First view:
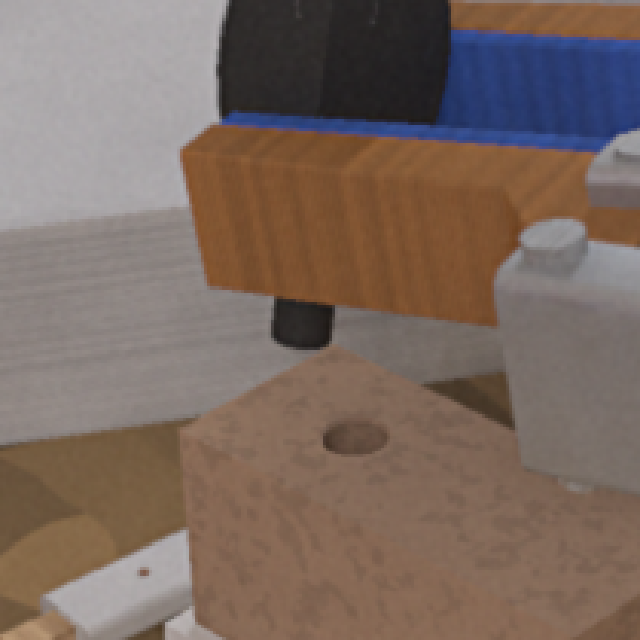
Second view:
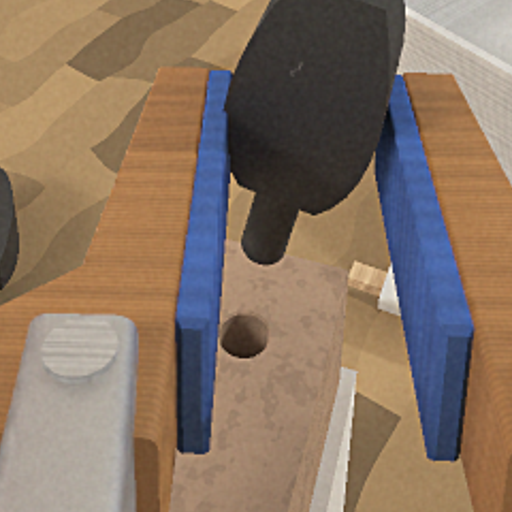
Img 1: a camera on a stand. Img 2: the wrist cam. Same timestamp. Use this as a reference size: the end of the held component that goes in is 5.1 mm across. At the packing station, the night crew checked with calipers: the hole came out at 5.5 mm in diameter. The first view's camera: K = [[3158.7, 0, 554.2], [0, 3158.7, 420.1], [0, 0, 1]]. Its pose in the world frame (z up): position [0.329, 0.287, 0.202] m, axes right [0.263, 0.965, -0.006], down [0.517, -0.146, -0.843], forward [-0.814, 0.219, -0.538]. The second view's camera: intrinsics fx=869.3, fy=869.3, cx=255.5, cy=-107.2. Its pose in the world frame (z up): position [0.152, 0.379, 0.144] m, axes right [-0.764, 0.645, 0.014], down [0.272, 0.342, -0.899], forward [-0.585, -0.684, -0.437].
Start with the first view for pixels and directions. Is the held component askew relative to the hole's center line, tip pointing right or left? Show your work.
Tip at [300, 339]
20 mm back along its center line: [327, 114]
If it were straight, that would be at [288, 125]
The difference has a component of 39.8 px right
At about 12.41 px/mm, that's 39.8 / 12.41 = 3.2 mm
Its top leans asin(3.2 / 20) = 9° that way, so its tip points left
Final answer: Left
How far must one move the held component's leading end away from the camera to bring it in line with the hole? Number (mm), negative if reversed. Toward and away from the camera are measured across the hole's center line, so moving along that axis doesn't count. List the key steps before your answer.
The first view: tip at [300, 339], hole at [355, 436]
The second view: tip at [262, 246], hole at [243, 333]
Let g be the gap along the axis, d the offset away from the first view's camera, and s the offset to the right in the first view
s ≈ -4.1 mm
In the first view it looks 8.3 mm out along the axis: 0.84 g + 0.54 d = 8.3
In the second view it looks 2.0 mm across the axis (right is positive): 0.87 d + 0.5 s = 2.0
Solving: g = 6.9 mm, d = 4.7 mm
Final answer: -4.7
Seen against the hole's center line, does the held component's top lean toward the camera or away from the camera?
Away
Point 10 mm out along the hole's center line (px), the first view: [350, 333]
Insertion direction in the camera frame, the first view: [0.01, 0.84, 0.54]
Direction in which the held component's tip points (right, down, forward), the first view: [-0.14, 0.90, 0.41]
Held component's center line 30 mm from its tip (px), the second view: [326, 46]
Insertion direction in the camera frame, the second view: [-0.01, 0.90, 0.44]
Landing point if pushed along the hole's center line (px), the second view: [261, 289]
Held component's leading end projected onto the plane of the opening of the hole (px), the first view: [304, 408]
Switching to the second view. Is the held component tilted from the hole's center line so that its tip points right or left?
Left
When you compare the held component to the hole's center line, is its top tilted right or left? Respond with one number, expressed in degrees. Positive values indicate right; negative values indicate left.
11
